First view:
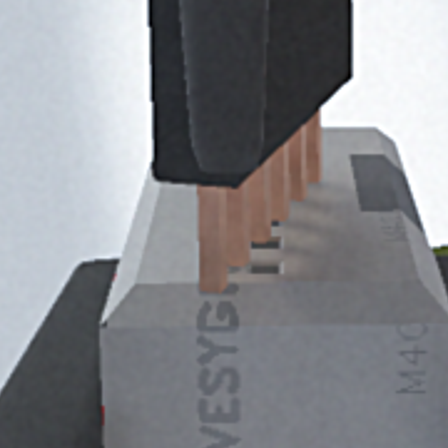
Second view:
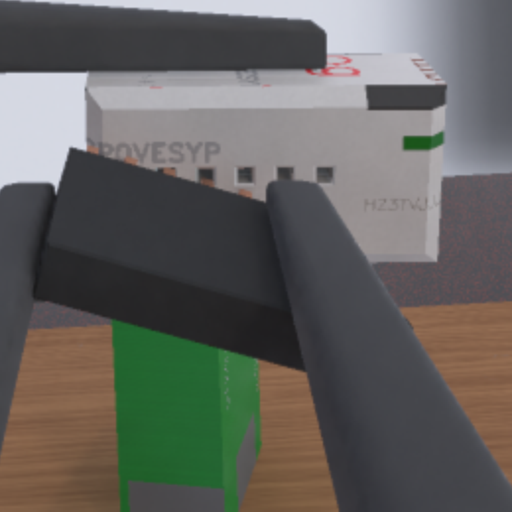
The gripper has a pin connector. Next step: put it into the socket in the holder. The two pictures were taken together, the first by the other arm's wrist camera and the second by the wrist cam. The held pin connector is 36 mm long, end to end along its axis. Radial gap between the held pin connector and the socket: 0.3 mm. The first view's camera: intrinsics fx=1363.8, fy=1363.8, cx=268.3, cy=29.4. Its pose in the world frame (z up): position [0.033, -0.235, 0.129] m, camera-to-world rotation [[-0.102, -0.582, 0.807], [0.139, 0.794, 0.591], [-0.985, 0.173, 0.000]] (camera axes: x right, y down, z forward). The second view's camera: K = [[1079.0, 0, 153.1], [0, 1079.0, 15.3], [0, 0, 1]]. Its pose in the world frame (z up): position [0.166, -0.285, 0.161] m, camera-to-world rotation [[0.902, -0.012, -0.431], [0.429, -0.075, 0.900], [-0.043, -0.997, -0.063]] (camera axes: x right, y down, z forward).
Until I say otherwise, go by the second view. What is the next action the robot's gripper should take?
Turn the pin connector 17° counterclockwise, as seen from its back end. Shift the pin connector 4.9 mm right. Then slide it straight in.
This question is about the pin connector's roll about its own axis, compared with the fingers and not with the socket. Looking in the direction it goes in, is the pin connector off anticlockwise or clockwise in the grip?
clockwise
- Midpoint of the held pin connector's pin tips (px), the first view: (268, 227)
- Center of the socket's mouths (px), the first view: (265, 210)
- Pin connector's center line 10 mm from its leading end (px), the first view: (266, 103)
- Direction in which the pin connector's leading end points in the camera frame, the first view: [0.02, 0.98, 0.20]
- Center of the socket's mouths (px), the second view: (225, 176)
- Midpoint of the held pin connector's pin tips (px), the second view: (187, 179)
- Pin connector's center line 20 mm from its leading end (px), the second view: (191, 245)
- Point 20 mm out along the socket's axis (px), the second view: (237, 242)
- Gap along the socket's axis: 0.2 mm
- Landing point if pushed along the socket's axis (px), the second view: (187, 178)
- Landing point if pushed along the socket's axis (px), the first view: (268, 230)
